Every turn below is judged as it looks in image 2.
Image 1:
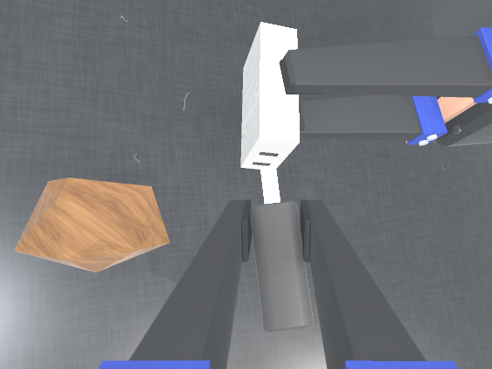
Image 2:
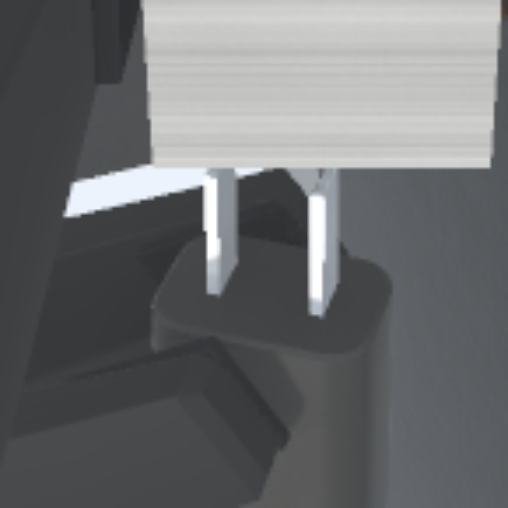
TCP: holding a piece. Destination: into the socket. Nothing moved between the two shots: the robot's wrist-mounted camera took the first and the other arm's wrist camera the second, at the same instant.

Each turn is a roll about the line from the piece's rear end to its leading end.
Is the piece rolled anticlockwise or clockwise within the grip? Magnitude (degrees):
0°
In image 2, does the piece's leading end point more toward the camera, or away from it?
Toward
